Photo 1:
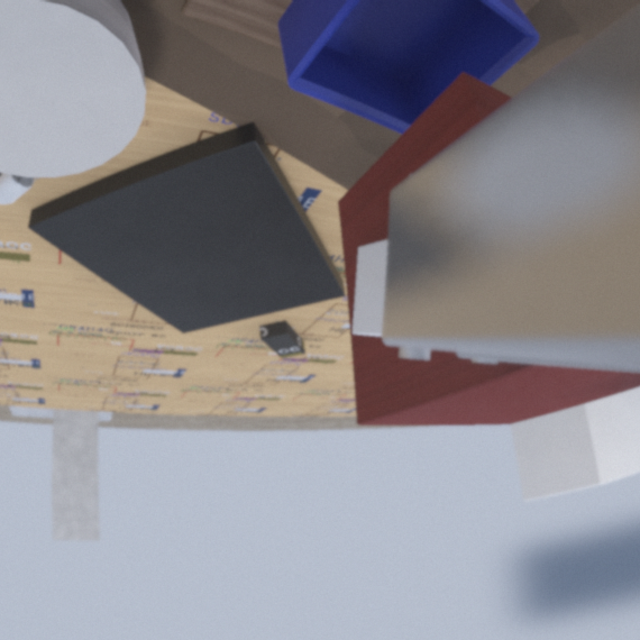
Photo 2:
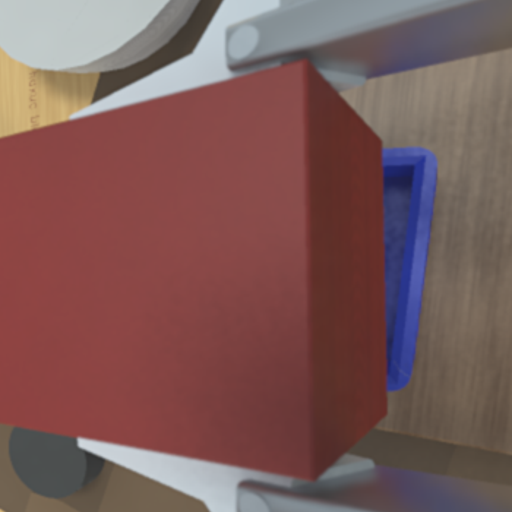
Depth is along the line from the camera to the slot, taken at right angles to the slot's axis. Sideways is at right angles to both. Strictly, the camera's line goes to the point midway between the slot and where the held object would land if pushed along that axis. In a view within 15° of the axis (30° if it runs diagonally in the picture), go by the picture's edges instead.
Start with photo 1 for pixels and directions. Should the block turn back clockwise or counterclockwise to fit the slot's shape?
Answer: clockwise

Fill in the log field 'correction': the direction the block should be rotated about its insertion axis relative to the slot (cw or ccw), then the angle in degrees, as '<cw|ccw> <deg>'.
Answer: cw 6

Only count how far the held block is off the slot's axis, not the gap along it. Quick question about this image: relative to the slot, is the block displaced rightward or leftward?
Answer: It's displaced rightward.

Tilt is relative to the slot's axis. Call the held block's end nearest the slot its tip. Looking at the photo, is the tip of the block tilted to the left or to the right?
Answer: To the right.

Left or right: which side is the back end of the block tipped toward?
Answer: Left

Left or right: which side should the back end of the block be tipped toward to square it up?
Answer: Right

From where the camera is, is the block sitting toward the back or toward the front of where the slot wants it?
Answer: back

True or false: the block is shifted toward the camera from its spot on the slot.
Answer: False
